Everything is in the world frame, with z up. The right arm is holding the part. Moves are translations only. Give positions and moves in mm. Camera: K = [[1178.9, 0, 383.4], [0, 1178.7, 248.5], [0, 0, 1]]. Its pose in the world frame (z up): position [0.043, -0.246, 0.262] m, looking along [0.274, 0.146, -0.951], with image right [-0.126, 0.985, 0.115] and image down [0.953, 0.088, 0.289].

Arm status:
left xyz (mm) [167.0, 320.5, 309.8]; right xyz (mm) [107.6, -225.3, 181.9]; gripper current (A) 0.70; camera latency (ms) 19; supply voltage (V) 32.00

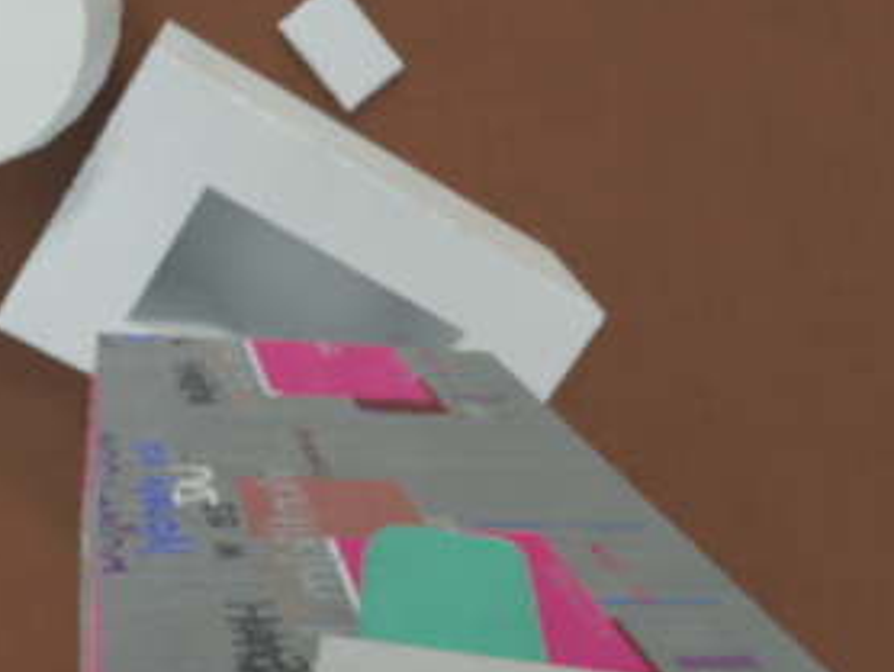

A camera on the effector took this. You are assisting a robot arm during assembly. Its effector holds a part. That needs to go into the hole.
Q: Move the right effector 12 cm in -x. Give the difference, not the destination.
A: [-120.0, 0.0, 0.0]
